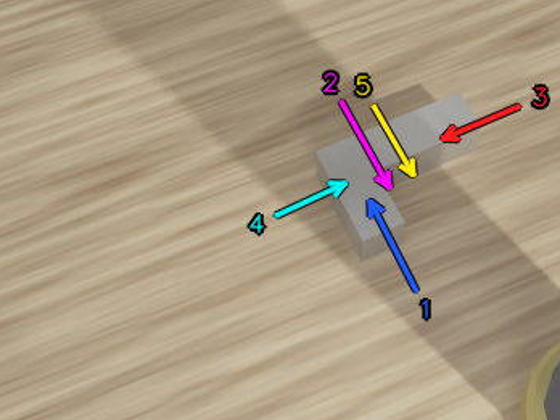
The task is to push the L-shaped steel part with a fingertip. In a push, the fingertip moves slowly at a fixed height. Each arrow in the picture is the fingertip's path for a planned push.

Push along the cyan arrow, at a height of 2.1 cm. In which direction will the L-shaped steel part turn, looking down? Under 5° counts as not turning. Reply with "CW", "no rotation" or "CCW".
no rotation
